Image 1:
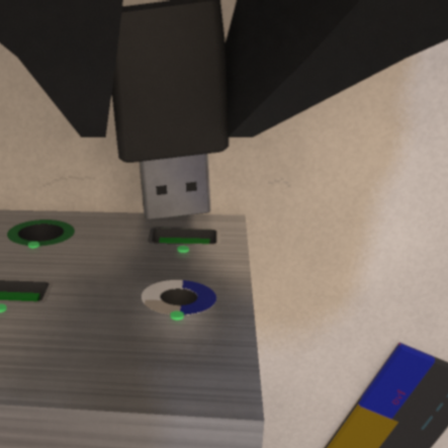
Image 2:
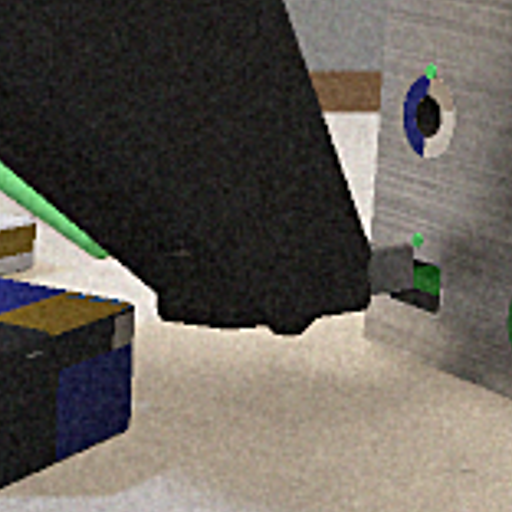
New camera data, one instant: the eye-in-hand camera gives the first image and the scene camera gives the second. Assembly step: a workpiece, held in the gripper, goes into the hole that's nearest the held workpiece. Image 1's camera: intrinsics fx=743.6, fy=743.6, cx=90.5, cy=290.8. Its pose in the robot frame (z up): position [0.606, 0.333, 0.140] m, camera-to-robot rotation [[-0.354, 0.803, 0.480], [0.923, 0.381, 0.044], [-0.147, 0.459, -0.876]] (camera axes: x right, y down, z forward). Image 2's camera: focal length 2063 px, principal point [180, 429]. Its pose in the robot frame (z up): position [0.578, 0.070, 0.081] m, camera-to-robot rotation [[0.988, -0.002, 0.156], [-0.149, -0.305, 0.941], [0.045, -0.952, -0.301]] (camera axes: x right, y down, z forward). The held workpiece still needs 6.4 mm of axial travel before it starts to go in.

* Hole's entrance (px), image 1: [184, 236]
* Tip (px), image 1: [176, 210]
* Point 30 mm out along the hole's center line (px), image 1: [188, 68]
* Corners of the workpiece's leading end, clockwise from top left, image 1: [142, 207], [206, 200], [211, 213], [145, 220]
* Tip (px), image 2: [387, 263]
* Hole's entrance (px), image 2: [415, 282]
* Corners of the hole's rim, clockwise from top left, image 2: [392, 250], [442, 268], [438, 315], [388, 296]
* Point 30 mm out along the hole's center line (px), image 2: [240, 301]
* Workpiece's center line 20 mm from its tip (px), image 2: [277, 279]
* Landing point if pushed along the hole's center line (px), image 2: [423, 260]
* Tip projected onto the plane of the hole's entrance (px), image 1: [175, 243]

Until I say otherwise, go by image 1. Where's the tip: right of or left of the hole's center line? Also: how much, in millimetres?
2 mm left

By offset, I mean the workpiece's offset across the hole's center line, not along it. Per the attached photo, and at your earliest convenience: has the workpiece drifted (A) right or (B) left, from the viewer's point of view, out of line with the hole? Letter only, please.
B

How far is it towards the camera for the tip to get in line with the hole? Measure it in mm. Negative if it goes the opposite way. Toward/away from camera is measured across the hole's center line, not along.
-4

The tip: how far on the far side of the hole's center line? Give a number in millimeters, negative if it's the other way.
-4

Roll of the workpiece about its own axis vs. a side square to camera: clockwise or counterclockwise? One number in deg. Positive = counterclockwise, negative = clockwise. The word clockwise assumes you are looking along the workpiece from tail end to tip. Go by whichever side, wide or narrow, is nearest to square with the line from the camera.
4.5

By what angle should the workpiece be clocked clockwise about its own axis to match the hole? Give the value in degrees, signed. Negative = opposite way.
8.7

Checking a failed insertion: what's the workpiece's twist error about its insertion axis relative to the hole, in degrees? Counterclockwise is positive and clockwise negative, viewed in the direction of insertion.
8.7°
